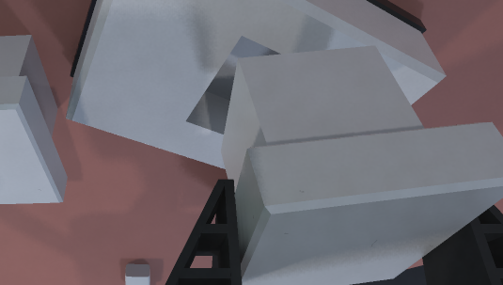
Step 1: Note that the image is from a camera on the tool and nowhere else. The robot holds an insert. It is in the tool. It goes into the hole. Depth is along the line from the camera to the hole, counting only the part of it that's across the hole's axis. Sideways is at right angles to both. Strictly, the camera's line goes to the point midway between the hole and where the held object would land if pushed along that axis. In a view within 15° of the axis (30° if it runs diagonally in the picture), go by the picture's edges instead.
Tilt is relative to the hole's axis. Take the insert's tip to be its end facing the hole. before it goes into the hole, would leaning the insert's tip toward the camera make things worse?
yes
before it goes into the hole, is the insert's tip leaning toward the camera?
yes
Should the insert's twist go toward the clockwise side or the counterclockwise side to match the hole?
clockwise
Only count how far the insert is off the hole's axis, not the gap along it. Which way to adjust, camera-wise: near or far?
Far.
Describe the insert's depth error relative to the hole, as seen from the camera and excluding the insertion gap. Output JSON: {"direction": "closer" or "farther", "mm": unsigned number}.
{"direction": "closer", "mm": 9}
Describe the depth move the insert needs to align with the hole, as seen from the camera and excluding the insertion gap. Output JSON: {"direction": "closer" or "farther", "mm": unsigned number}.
{"direction": "farther", "mm": 9}
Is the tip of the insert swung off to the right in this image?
No.
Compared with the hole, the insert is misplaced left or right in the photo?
Right
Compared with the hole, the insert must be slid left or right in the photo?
Left
